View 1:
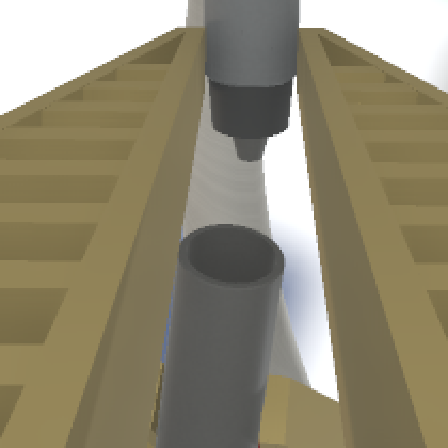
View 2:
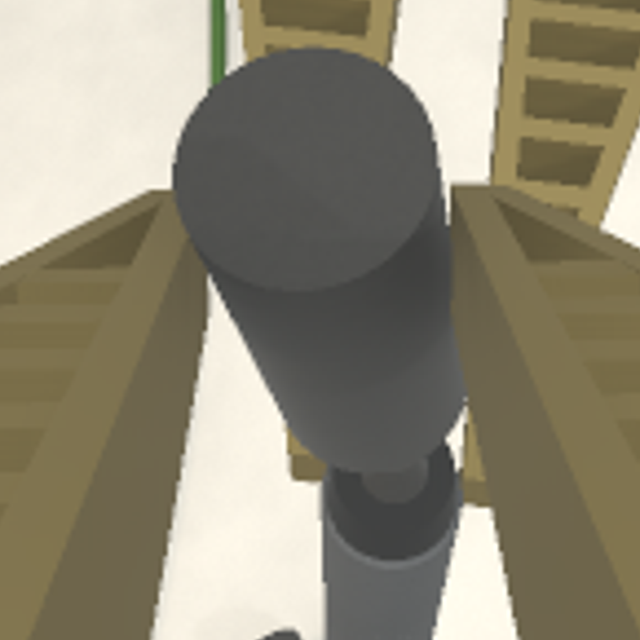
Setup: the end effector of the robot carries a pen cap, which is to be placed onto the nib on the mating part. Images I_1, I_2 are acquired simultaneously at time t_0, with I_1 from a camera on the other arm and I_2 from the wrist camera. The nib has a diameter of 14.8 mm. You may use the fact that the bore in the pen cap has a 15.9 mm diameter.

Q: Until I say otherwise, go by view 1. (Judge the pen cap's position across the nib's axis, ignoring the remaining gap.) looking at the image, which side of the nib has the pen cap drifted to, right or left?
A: left

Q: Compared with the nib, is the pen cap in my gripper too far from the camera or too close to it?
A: It's too close to the camera.

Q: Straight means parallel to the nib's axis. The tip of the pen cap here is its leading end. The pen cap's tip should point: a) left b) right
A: a

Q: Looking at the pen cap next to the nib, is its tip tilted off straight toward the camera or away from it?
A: Its tip is tilted off toward the camera.

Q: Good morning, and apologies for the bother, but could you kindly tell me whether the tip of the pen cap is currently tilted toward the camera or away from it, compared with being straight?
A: Toward
